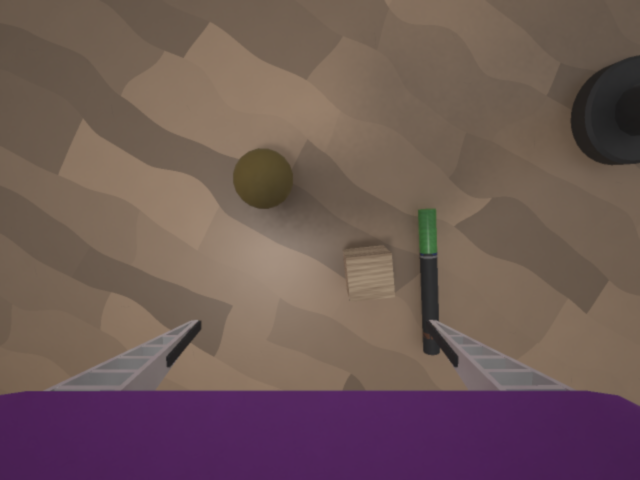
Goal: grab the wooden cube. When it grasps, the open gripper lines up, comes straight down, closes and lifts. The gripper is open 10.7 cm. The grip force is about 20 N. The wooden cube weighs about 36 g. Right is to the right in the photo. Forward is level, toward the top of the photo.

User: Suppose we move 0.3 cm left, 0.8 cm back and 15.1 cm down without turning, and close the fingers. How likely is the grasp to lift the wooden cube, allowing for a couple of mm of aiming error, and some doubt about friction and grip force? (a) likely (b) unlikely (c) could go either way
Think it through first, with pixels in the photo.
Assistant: Open fingertips: (254, 268) and (372, 268)
Their height above the table: 2.0 cm
Way in: a finger hits the wooden cube at (377, 271).
Answer: b

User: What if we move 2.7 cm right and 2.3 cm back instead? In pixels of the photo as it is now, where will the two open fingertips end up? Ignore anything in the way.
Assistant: (259, 368) and (478, 368)

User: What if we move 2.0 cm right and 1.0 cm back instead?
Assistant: (243, 344) and (465, 344)

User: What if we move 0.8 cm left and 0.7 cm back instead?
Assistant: (185, 339) and (407, 339)

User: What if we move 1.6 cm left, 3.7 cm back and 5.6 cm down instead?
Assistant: (209, 345) and (373, 344)
